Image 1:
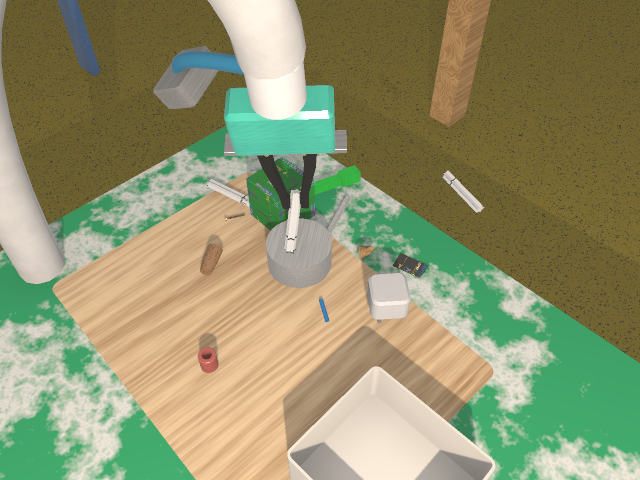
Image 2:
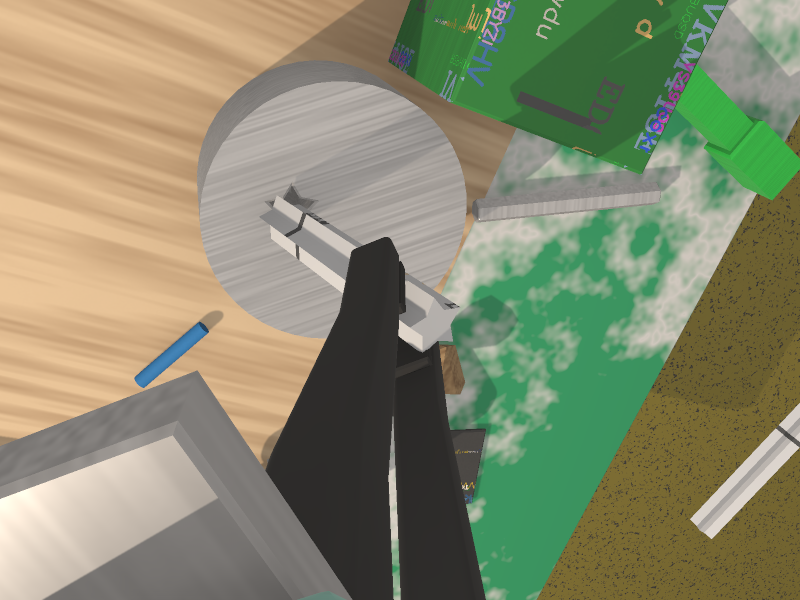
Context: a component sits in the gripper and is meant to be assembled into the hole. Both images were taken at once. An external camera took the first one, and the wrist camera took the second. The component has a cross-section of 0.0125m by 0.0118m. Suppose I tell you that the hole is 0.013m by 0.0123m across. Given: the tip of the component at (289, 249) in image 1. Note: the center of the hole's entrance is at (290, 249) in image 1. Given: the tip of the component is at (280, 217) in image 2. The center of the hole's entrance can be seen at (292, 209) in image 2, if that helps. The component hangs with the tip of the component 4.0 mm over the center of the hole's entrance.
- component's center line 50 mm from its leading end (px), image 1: (294, 212)
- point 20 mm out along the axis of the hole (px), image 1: (290, 238)
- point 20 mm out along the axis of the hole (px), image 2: (301, 233)
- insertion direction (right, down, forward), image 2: [-0.25, -0.42, 0.87]
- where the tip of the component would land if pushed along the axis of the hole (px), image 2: (279, 212)
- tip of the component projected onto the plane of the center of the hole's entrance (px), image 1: (289, 251)

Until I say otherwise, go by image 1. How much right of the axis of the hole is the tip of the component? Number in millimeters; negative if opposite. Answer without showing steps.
-1.2

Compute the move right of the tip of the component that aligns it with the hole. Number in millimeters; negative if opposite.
1.2

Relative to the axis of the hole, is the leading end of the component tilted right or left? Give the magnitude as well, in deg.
left, 9°

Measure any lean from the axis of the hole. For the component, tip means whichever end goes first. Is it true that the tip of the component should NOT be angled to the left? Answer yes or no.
yes

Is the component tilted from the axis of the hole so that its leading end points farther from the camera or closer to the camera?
closer

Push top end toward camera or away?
toward

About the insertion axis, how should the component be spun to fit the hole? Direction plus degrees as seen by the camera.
CW 10°

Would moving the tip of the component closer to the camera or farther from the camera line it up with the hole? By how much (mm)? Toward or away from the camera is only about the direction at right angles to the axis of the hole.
farther, 3.5 mm

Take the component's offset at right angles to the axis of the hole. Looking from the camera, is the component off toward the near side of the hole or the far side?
Near side
